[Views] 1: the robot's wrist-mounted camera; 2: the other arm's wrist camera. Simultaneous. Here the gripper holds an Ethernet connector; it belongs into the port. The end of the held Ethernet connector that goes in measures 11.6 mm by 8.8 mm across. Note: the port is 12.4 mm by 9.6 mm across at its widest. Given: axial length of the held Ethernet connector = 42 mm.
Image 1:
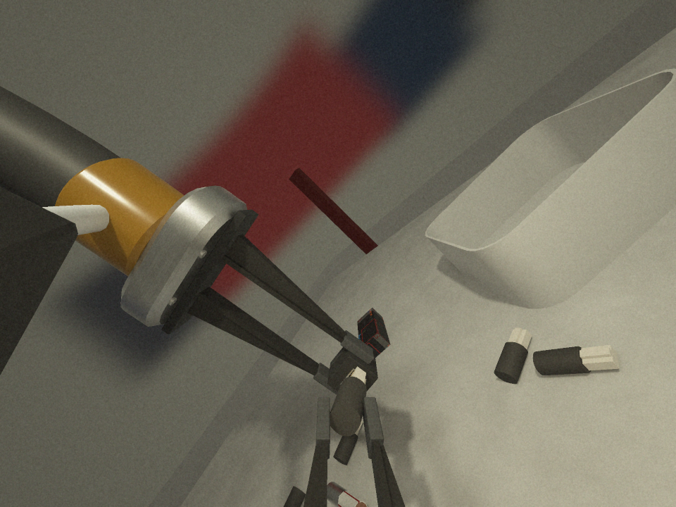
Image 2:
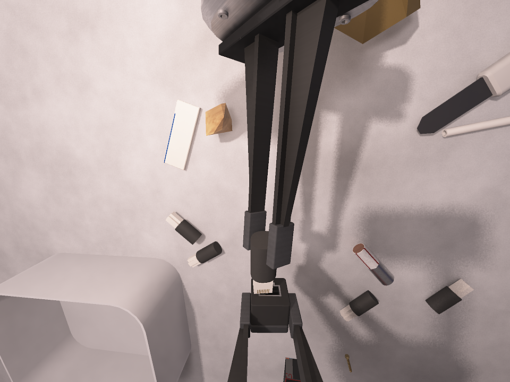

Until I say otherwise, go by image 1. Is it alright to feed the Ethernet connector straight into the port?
No. Swing the Ethernet connector's tail end 8° to the right and 7° further from the camera, pivoting on its leading end. Twist it 4° clockwise, as seen from its tail end. Shift the Ethernet connector 2.6 mm to the left and 3.7 mm further from the camera. Then push it straight in.
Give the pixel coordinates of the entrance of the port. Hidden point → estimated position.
(352, 380)
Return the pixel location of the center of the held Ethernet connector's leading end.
(356, 376)
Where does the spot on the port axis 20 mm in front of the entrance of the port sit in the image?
(352, 403)
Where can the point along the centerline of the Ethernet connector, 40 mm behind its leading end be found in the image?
(345, 417)
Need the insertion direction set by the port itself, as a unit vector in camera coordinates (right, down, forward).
[0.06, -0.17, 0.98]
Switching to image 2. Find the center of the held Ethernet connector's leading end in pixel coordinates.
(262, 288)
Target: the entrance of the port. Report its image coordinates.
(269, 290)
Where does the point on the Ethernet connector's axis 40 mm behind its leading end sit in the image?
(264, 242)
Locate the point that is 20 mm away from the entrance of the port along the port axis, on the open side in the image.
(270, 264)
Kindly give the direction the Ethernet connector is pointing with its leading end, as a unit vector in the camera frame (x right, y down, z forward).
[-0.01, 0.87, 0.50]
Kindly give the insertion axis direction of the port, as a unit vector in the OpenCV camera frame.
[-0.02, 0.94, 0.33]
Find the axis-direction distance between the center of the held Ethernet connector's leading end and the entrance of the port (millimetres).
1.3 mm
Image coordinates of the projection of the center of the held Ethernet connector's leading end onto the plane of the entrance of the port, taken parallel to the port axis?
(262, 290)
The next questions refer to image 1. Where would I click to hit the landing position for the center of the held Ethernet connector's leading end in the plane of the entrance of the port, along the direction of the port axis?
(356, 375)
